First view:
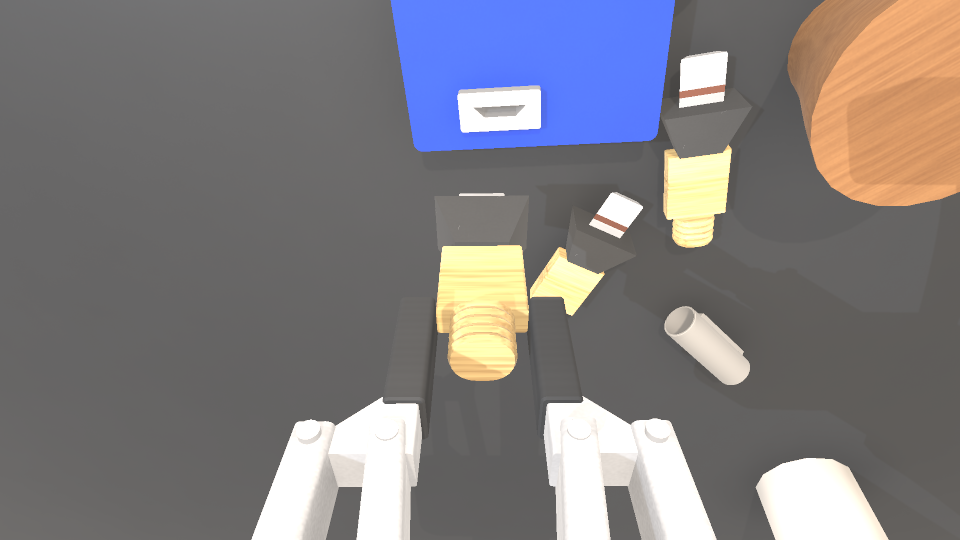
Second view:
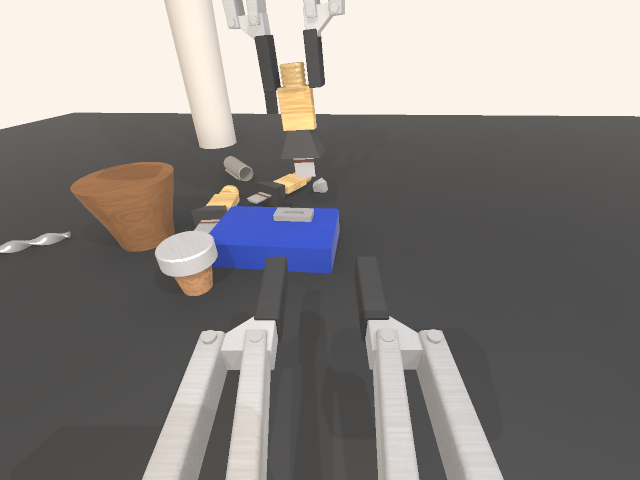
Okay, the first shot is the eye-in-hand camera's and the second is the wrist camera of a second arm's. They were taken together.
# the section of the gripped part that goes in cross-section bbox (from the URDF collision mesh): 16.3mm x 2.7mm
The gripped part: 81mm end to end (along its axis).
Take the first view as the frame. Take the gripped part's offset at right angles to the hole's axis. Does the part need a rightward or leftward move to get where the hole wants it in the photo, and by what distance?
Rightward, 4 mm

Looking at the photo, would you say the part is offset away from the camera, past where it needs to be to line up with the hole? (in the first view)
Yes

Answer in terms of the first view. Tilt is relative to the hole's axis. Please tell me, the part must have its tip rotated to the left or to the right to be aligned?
To the right.

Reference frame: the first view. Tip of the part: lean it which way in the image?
Right

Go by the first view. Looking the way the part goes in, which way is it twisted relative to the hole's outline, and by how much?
Clockwise, 4°
